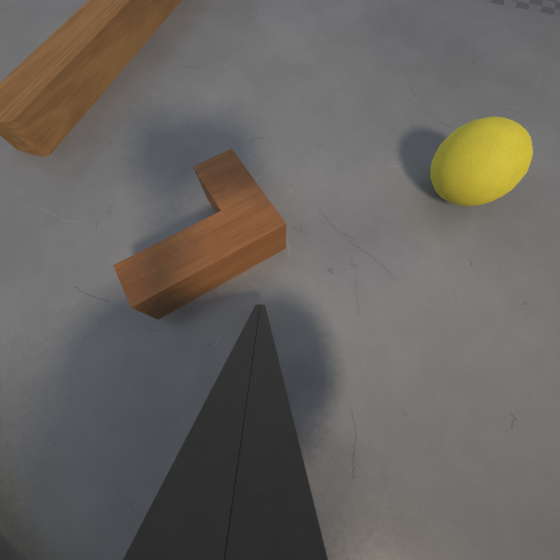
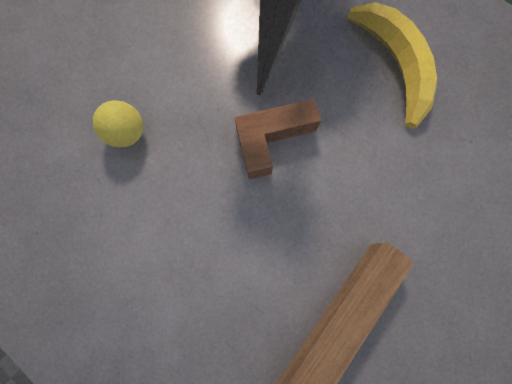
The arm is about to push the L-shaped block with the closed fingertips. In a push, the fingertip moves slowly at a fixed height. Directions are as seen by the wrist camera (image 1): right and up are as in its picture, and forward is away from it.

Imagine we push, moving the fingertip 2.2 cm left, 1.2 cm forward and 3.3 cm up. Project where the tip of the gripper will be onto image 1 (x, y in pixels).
[220, 243]

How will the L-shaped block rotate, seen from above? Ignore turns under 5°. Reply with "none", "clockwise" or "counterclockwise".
none

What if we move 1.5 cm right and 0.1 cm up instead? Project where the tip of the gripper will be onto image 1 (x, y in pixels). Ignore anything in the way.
[294, 308]
